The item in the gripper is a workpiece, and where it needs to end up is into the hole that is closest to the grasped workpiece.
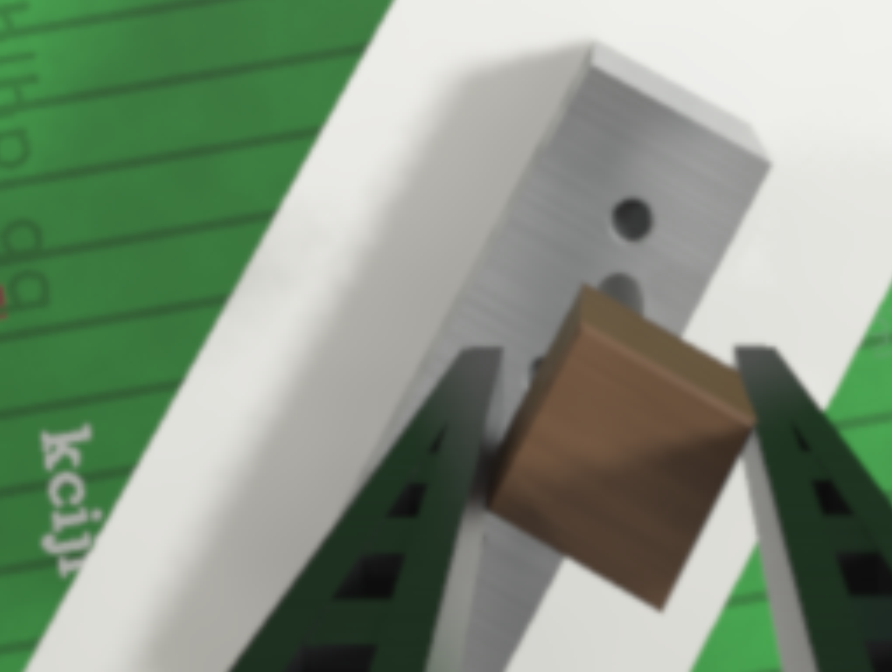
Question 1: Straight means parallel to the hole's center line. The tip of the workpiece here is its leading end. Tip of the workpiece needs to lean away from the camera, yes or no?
No

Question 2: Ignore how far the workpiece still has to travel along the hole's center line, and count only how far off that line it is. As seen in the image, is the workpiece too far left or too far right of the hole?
Too far left

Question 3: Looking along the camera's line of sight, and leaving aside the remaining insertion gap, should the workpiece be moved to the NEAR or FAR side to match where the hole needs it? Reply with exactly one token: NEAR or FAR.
FAR
